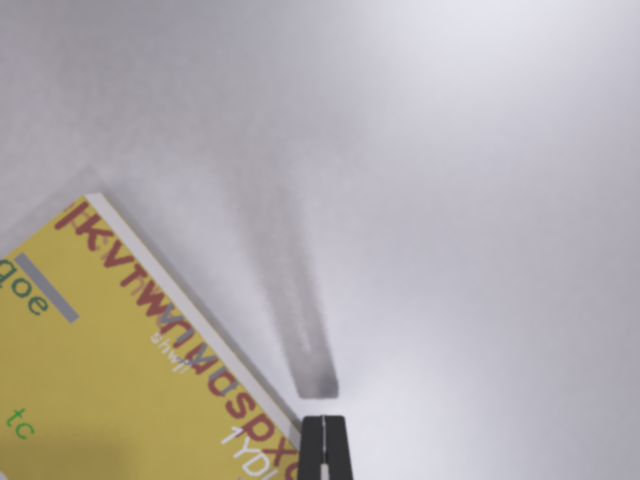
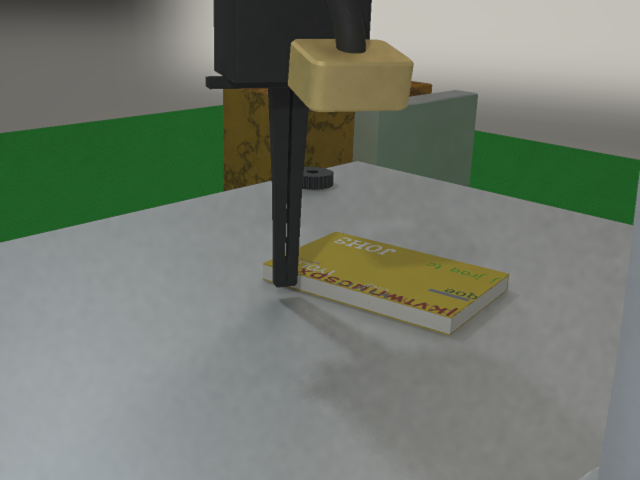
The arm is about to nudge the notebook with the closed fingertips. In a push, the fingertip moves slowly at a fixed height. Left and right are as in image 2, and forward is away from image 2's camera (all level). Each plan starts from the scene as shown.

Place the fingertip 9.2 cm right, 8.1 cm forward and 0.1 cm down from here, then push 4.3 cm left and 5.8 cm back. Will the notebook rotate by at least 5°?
Yes

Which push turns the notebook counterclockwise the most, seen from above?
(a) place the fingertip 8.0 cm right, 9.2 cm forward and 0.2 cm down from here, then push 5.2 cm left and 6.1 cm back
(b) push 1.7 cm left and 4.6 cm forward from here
(a)

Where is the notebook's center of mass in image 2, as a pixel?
(385, 276)
